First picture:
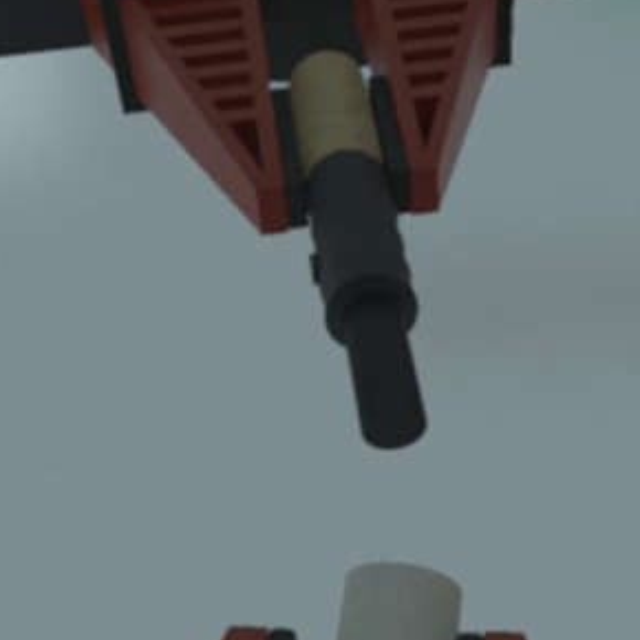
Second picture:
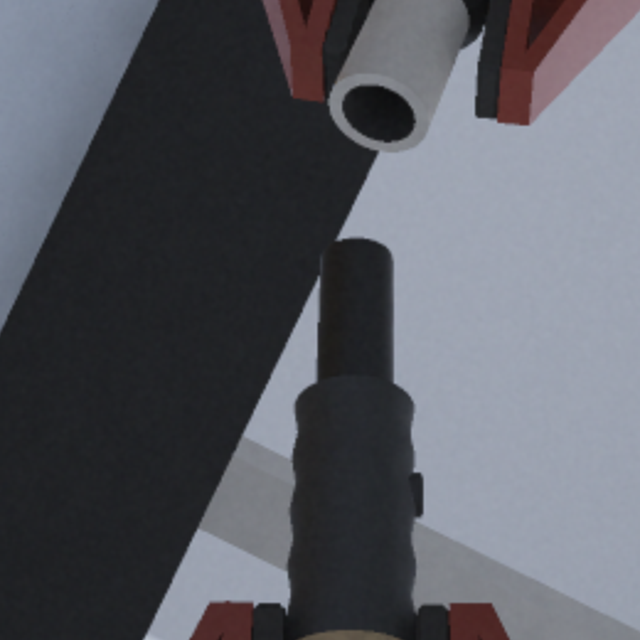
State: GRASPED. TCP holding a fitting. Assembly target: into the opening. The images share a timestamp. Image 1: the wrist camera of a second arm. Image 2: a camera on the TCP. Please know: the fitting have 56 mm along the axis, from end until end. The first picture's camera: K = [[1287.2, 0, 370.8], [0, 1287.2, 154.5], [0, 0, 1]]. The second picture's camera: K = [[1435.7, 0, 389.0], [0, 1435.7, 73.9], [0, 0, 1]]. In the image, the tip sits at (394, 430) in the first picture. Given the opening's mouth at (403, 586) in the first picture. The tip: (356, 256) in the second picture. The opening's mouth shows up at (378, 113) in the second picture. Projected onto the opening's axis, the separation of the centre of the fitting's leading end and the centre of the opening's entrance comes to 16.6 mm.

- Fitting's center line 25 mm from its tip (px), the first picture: (359, 252)
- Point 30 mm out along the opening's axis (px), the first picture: (438, 307)
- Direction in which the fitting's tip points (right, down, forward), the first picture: [0.15, 0.66, -0.74]
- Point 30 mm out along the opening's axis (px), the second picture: (278, 342)
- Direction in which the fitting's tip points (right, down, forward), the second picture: [0.00, -0.77, 0.64]
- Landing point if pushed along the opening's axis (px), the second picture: (405, 138)
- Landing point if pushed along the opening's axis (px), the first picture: (372, 592)
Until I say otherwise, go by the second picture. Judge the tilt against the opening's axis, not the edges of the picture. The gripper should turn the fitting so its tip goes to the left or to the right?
So the tip goes to the right.
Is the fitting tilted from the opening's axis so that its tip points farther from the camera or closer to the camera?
Closer
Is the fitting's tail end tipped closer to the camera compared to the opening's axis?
No
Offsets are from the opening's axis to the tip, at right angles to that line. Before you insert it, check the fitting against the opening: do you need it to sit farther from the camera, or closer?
Closer
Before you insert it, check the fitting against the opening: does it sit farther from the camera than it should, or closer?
Farther
